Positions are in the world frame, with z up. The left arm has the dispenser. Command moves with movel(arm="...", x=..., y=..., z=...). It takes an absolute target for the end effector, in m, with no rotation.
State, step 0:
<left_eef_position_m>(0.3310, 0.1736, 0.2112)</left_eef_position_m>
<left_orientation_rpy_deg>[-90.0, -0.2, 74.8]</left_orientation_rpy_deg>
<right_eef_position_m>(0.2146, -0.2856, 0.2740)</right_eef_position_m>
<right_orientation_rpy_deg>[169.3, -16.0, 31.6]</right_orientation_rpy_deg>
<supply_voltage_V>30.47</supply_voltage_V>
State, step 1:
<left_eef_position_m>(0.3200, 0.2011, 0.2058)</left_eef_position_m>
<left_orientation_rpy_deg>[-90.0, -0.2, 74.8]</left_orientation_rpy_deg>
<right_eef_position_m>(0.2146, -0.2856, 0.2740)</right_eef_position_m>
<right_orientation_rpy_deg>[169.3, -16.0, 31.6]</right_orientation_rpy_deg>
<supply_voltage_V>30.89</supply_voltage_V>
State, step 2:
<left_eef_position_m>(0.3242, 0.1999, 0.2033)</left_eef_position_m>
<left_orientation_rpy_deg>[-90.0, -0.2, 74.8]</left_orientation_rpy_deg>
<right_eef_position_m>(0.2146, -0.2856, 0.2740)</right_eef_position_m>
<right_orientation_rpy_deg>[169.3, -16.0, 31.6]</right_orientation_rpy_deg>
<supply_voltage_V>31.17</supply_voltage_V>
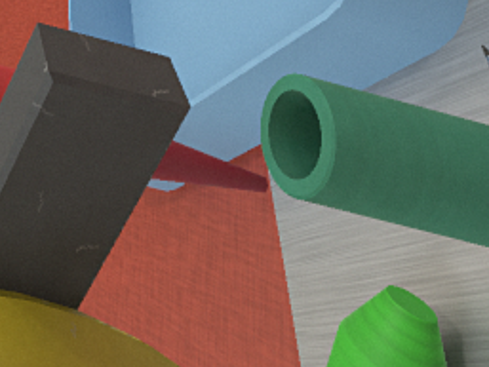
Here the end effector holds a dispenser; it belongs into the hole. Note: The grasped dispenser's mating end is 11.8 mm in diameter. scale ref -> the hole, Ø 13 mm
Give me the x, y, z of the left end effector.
(0.3242, 0.1999, 0.2033)
